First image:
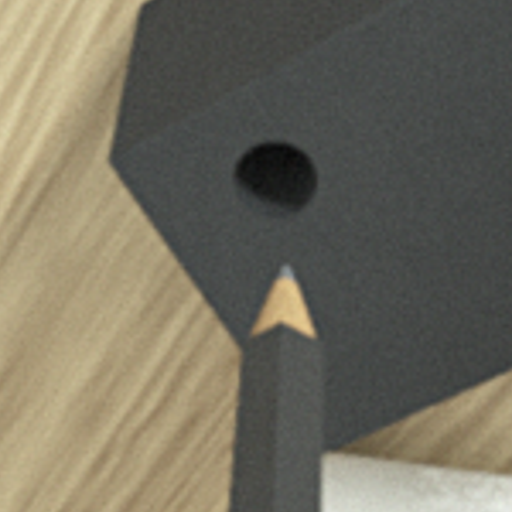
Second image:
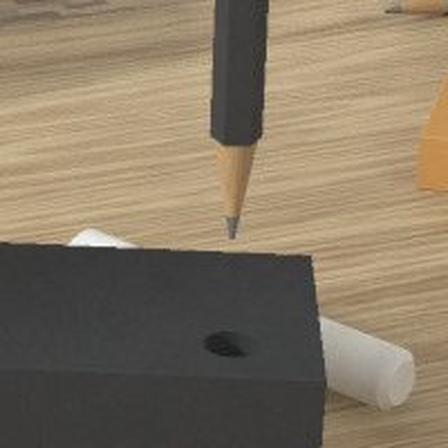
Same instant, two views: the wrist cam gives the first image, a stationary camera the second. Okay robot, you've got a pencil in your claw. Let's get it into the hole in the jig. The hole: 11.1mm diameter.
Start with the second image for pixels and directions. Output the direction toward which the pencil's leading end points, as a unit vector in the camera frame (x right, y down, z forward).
[-0.03, 0.90, 0.44]
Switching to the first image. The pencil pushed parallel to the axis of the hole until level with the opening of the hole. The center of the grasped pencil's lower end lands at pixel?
[286, 181]
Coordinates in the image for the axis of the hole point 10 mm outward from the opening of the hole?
[274, 218]
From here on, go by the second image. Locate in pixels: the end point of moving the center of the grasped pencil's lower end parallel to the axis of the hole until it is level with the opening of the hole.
[225, 342]
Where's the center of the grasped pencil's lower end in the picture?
[231, 238]
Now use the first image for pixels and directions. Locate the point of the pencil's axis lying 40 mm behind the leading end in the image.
[278, 454]
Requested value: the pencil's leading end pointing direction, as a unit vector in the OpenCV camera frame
[0.02, -0.62, 0.78]
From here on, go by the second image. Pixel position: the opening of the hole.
[231, 344]
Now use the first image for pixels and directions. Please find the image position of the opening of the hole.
[275, 180]
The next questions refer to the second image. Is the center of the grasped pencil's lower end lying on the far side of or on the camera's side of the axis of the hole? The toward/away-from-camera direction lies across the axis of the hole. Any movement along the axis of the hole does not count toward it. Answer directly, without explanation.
Far side
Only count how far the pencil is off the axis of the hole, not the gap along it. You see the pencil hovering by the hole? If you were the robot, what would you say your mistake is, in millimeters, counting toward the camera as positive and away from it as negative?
-1 mm
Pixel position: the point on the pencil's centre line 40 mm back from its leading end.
[239, 48]
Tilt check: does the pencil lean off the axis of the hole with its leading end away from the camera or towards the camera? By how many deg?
Away, 4°
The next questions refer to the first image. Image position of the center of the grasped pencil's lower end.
[285, 268]
